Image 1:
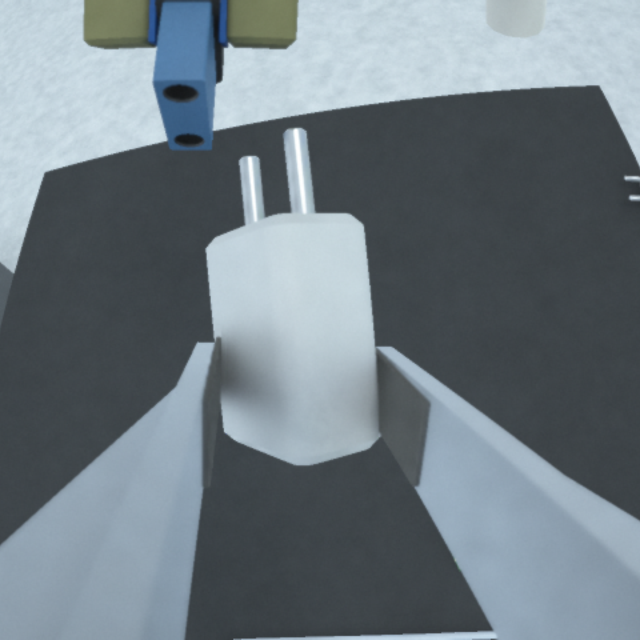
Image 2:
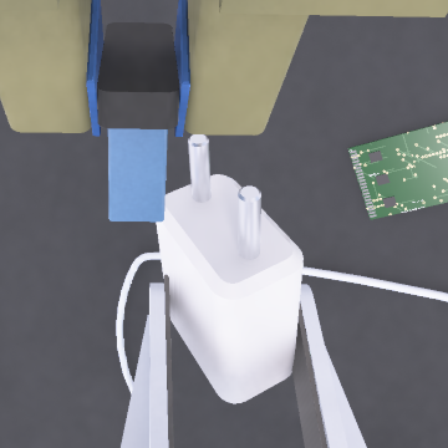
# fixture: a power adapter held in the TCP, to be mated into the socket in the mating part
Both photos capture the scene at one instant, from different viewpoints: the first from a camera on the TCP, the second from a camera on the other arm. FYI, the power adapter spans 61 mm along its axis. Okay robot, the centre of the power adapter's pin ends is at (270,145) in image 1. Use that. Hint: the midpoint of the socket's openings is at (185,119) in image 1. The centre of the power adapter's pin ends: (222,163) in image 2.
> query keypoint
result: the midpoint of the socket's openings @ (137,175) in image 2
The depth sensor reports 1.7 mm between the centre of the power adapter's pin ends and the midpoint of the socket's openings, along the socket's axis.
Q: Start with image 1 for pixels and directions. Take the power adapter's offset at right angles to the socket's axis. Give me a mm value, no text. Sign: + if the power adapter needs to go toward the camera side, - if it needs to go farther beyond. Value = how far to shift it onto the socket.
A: 7
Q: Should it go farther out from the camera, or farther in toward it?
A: Farther in toward the camera, 7 mm.
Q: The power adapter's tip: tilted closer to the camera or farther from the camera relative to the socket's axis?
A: Closer
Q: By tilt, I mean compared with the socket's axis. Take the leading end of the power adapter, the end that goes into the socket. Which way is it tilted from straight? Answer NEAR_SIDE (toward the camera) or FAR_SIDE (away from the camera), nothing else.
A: NEAR_SIDE
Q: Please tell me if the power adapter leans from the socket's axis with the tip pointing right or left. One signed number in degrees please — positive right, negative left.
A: -7
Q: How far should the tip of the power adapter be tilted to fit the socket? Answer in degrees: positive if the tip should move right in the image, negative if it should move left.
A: +7°
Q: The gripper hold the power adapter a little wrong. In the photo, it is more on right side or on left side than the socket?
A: Right side
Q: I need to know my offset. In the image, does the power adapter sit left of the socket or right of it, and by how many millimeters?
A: Right of it, 17 mm
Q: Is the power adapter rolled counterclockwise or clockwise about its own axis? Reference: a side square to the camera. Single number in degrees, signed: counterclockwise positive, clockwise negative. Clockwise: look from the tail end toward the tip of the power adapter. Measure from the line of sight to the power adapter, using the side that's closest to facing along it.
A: -31
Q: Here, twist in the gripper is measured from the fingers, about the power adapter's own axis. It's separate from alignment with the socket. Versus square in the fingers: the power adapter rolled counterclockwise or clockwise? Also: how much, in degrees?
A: 26° clockwise
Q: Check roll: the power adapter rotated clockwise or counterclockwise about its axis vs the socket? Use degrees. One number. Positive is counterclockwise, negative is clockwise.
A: -25
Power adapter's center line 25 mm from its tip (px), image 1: (282,266)
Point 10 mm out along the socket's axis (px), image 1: (181,165)
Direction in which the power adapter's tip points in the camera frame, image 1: [-0.09, -1.00, -0.03]
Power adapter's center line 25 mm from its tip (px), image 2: (225,248)
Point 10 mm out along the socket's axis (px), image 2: (136,219)
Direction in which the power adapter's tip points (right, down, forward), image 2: [-0.10, -0.78, -0.62]
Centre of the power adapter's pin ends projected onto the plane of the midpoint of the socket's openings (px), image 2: (223,156)
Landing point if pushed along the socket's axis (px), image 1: (270,137)
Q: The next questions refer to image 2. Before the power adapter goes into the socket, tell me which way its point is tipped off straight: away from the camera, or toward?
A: Toward
